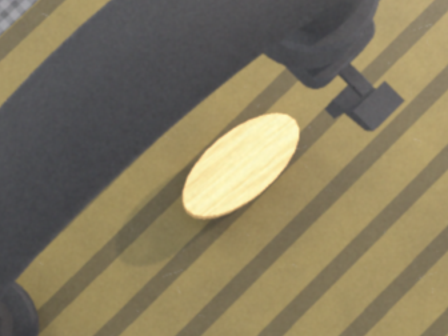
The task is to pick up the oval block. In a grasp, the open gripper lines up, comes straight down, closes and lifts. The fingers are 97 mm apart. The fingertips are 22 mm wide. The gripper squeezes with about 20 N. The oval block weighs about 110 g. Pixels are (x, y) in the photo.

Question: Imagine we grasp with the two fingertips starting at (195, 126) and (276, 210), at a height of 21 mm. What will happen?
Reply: It's held firmly, and lifts cleanly.
